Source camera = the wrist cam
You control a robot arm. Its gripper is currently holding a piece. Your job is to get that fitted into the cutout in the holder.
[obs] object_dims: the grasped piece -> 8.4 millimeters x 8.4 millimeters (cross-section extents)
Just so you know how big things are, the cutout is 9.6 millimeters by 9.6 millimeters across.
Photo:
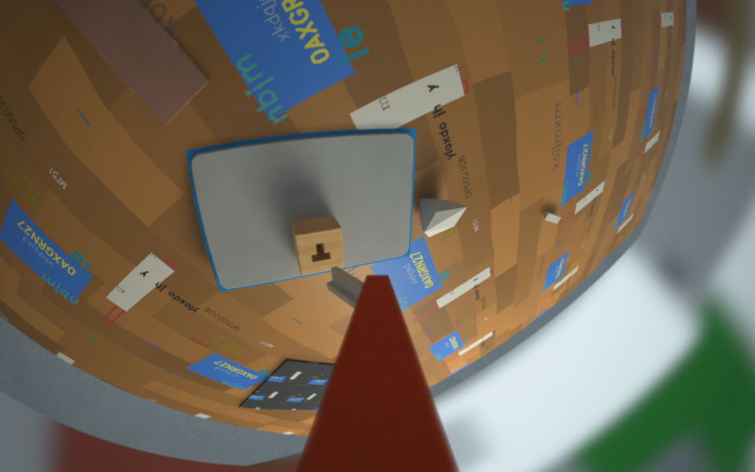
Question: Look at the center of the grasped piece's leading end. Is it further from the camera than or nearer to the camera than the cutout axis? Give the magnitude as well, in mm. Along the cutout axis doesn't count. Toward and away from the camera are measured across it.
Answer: nearer, 3 mm

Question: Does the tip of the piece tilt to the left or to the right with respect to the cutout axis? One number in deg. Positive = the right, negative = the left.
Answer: -19
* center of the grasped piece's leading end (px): [334, 276]
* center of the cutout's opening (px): [320, 252]
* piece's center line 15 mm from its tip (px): [356, 290]
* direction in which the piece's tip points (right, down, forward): [-0.65, -0.25, 0.72]
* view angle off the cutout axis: 30 degrees
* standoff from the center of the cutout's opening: 28 mm
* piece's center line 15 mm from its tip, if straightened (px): [344, 297]
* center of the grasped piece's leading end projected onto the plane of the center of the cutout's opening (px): [320, 245]
